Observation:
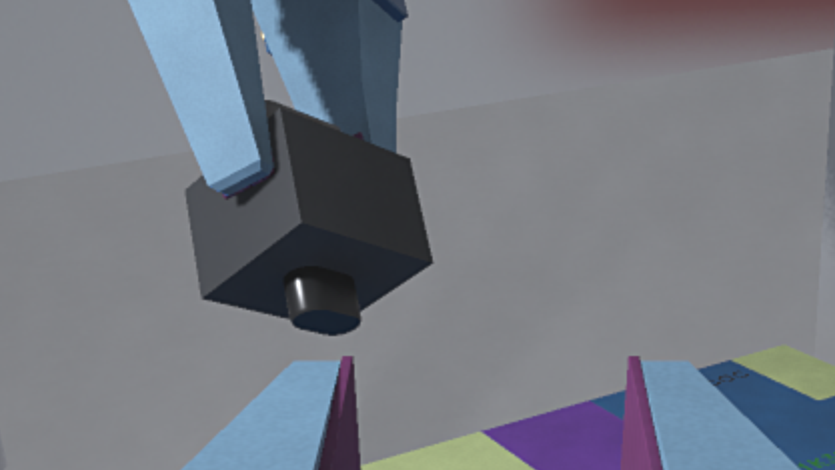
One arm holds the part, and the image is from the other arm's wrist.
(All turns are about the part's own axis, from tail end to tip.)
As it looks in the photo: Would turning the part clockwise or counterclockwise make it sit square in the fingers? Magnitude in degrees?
15 deg clockwise

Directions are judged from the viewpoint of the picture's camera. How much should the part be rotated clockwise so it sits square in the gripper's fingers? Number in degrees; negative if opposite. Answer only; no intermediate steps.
15
